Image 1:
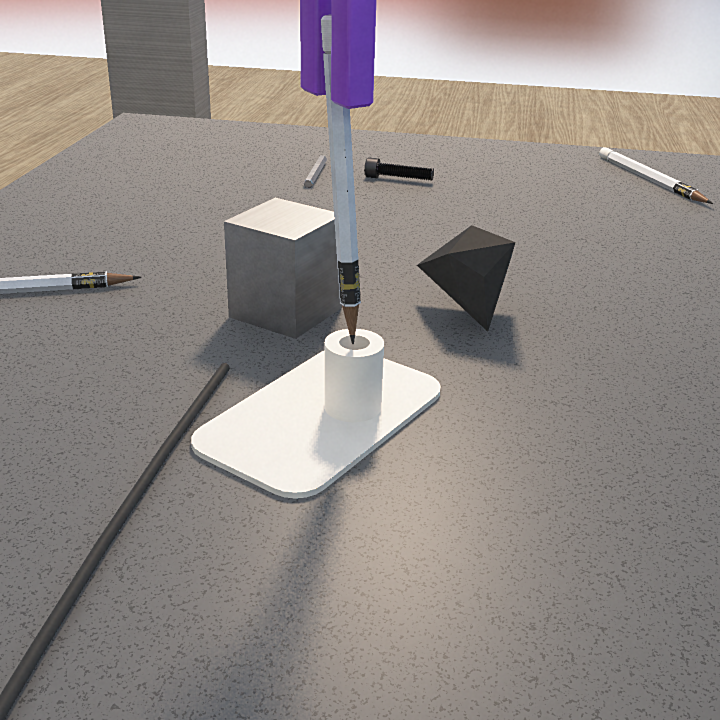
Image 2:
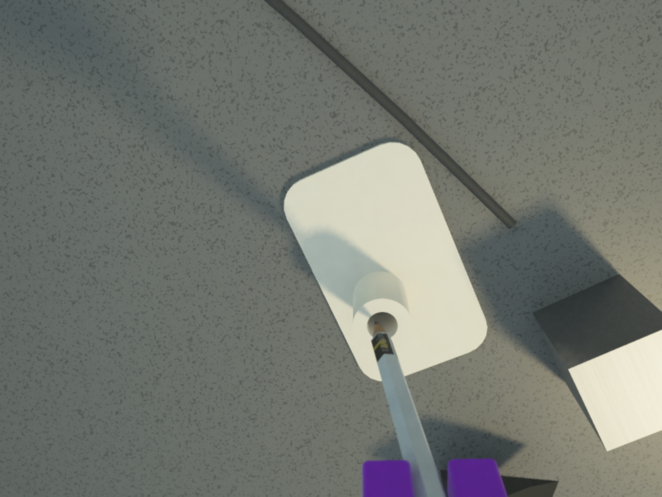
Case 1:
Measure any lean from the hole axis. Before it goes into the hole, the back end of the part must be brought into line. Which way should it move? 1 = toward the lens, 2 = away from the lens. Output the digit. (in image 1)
1
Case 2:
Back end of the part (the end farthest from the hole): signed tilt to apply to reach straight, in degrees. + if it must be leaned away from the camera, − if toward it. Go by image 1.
-4°
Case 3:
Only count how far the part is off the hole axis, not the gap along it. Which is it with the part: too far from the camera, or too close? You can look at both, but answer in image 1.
Too close to the camera, 3.1 mm.
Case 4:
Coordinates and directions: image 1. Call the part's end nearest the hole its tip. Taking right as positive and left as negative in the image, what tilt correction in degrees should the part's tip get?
-4°
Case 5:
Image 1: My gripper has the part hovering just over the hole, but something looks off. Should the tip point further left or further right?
Further left.
